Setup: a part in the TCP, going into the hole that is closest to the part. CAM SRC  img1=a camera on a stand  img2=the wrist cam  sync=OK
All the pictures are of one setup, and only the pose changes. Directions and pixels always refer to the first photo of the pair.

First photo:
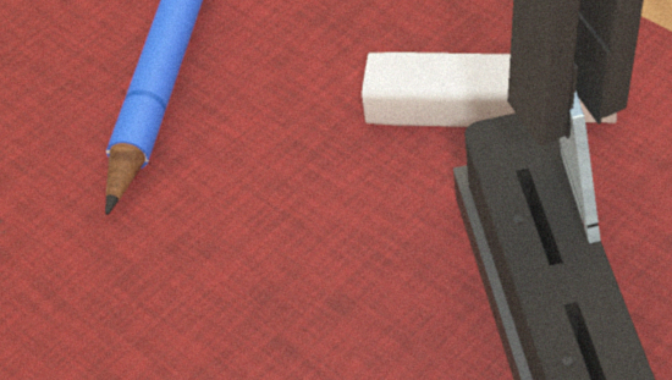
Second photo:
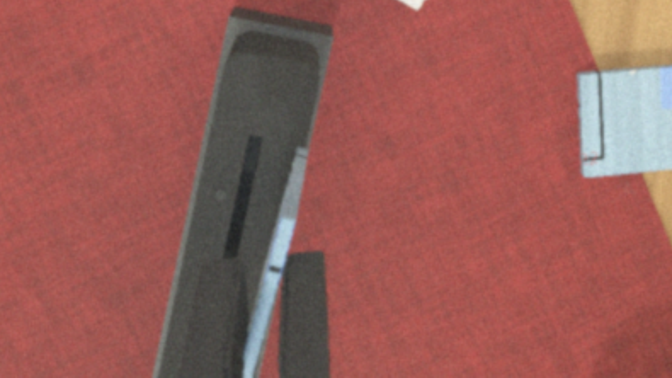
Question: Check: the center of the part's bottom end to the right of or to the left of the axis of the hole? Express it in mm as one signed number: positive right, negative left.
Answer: +8.1
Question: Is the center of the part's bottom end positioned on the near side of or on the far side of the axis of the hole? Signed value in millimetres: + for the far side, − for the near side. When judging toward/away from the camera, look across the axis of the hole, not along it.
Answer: +2.3
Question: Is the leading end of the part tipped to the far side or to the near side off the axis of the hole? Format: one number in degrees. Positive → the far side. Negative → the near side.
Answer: -4

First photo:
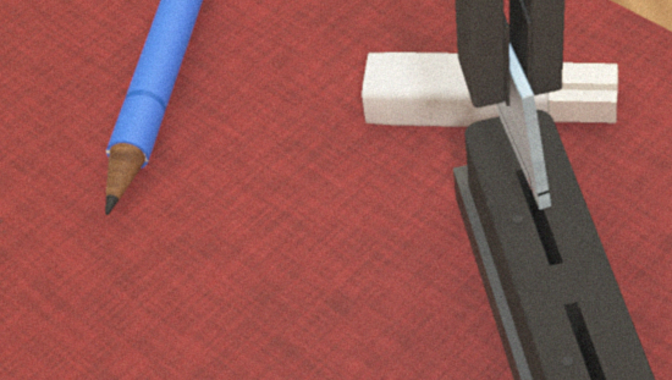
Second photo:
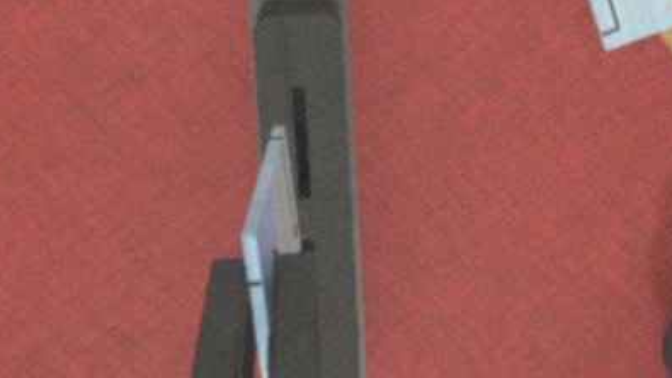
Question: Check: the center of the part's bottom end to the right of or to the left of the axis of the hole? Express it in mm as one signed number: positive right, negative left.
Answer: -2.4
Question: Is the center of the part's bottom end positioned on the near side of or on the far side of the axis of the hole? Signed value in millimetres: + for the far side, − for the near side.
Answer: -0.6
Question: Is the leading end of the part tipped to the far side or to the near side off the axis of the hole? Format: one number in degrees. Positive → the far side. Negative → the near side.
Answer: +5

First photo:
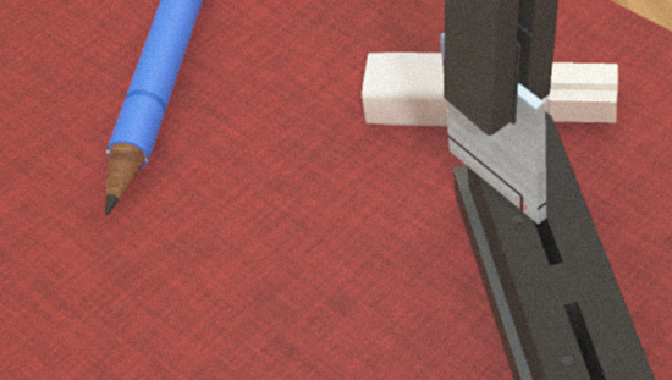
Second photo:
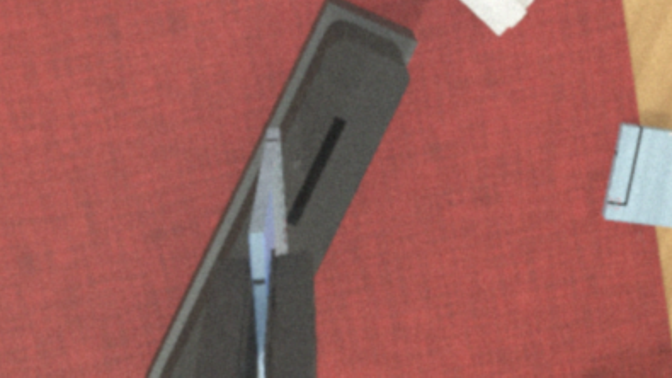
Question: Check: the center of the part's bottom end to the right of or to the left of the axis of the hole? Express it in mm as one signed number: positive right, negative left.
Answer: -7.5
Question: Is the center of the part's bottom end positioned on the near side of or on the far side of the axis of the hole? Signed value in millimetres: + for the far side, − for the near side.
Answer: -2.0
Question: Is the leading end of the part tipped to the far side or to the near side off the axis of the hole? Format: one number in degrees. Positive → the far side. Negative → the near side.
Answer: +3

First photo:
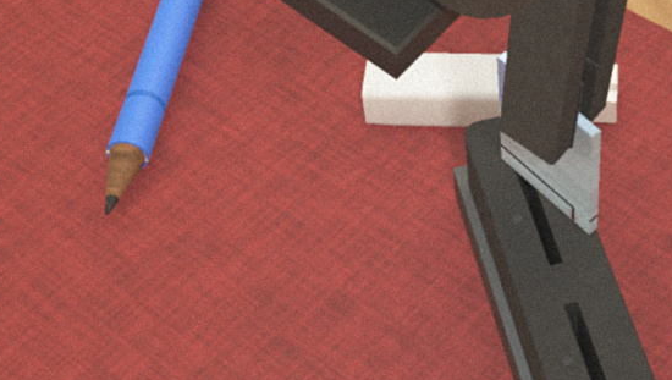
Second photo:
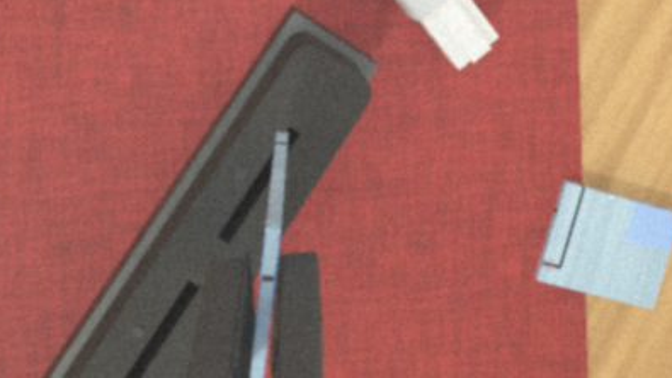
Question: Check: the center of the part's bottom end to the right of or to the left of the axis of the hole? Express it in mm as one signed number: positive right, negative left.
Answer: +2.0
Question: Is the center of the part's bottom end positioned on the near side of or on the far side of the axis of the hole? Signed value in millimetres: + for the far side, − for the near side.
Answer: +2.1
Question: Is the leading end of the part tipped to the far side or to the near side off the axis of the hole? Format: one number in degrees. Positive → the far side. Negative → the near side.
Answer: +8

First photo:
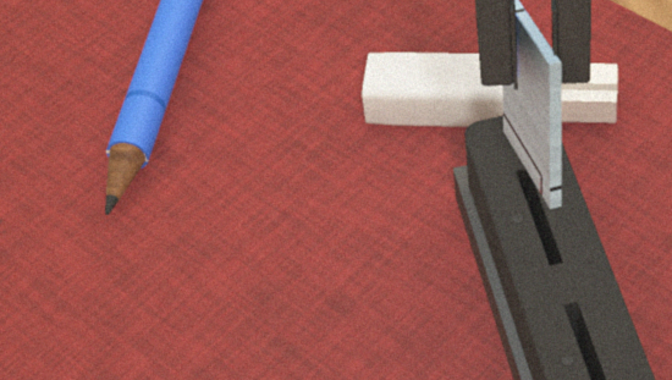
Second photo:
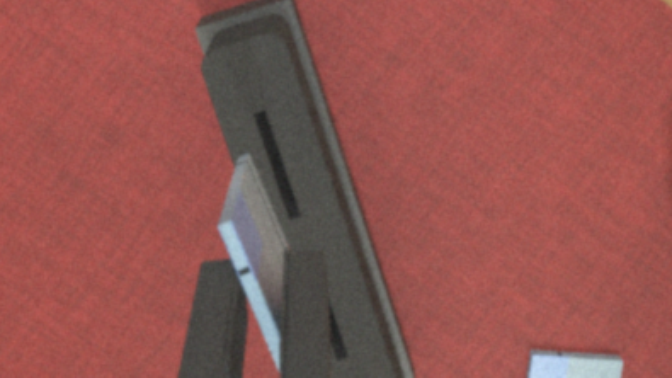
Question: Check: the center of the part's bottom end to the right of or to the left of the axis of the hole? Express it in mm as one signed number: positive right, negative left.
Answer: -1.0
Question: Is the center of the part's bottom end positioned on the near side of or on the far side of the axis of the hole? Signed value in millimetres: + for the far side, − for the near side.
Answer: -1.6
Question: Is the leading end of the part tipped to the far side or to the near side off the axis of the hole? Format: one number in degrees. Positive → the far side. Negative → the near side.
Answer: -9

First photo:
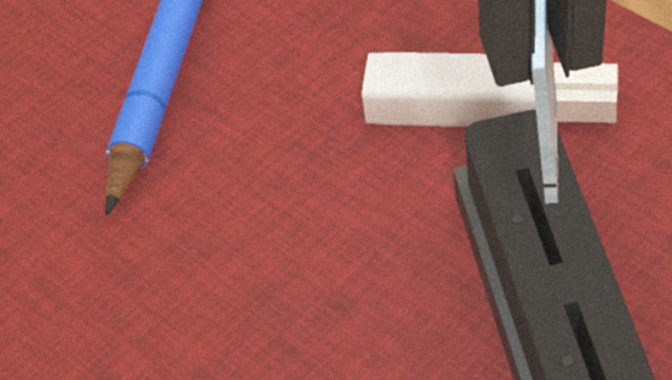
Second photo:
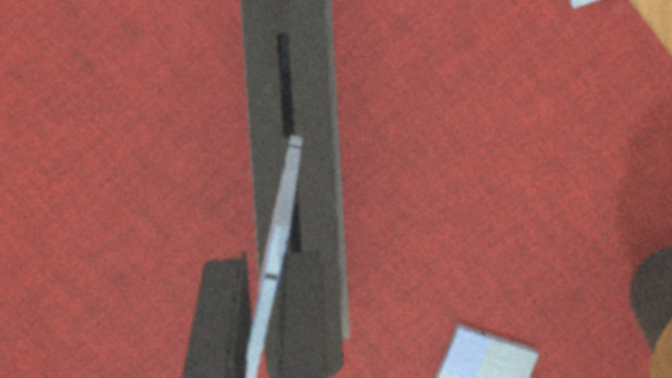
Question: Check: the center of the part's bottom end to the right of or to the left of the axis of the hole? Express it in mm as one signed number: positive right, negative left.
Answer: +2.6
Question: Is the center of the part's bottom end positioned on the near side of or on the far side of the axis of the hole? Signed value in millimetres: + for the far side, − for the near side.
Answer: -10.2
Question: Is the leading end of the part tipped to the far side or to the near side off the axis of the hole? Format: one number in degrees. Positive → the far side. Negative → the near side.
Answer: -1
